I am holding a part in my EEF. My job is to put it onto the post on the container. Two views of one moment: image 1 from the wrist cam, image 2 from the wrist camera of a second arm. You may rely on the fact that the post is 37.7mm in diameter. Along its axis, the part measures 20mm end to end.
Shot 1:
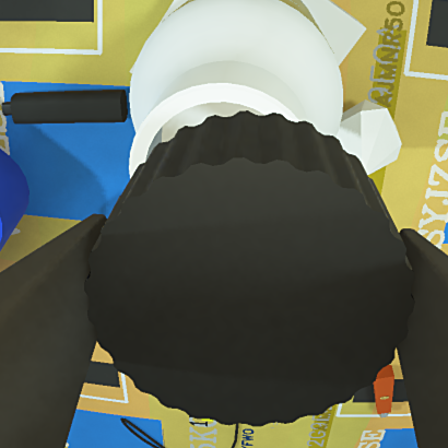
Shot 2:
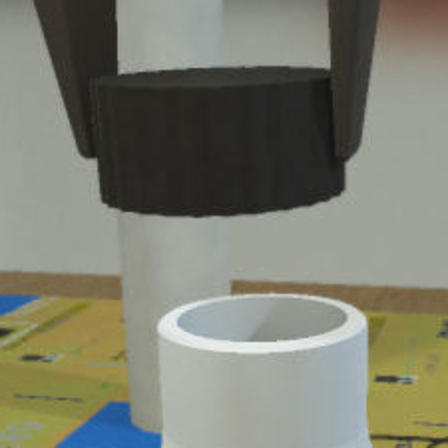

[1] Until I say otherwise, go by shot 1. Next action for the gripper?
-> Tilt the part's rear end 3° away from the camera, pivoting on its leading end. Shift the part 6 mm left. Then guide it straight on.
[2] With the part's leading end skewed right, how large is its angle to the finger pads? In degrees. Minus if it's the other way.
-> 0
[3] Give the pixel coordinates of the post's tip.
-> (221, 177)
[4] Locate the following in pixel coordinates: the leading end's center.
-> (251, 241)
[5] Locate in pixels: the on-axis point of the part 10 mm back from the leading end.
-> (250, 275)
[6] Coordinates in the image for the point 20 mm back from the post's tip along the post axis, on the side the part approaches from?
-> (212, 229)
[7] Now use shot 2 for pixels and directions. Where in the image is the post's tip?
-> (262, 317)
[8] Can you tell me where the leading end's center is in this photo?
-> (224, 191)
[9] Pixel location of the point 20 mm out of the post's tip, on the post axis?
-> (259, 207)
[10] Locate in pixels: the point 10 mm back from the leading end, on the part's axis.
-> (221, 133)
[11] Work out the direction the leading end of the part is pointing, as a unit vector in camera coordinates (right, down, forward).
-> [0.03, 0.95, 0.32]
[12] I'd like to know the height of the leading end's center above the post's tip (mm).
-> 23
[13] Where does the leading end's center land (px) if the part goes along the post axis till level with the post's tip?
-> (229, 315)
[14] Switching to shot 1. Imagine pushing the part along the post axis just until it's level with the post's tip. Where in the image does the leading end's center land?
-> (254, 180)
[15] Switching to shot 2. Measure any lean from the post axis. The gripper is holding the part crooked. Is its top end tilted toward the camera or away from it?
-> toward
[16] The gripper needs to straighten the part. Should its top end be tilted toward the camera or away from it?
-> away
